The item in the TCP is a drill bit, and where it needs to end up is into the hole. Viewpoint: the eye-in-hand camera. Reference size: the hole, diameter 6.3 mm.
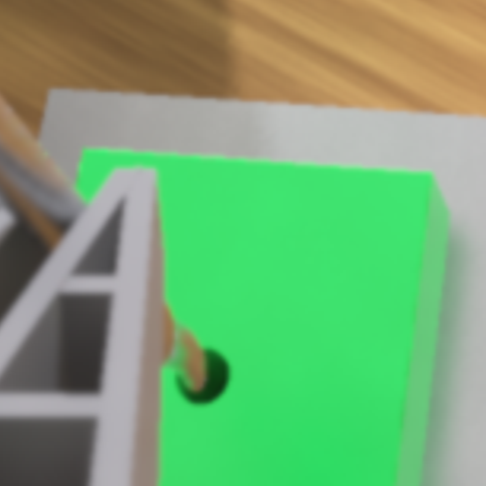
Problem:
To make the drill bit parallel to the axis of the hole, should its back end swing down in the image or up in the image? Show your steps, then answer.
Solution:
Leading end at (189,369)
50 mm back along its center line: (41,199)
If it were straight, that would be at (35,258)
The difference has a component of 60.0 px up in the image
At about 12.67 px/mm, that's 60.0 / 12.67 = 4.7 mm
Its back end leans asin(4.7 / 50) = 5° that way, so its leading end points down in the image
Answer: Down
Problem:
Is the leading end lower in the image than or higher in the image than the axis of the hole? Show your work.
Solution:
Leading end at (189,369), hole at (202,376)
Gap along the axis ≈ 14.9 mm
Pushed straight in, it lands at (222,392)
Its miss has a component of 16.5 px down in the image
Scale that way ≈ 9.22 px/mm
Offset = 16.5 / 9.22 = 1.8 mm
Answer: Lower
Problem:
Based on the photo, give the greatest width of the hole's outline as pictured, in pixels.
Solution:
60
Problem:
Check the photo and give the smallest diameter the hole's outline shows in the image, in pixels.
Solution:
53
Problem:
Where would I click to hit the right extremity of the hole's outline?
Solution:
(230,376)
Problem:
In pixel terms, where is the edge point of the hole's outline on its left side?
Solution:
(174,376)
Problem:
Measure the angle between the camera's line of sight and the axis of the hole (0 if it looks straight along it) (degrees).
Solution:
17
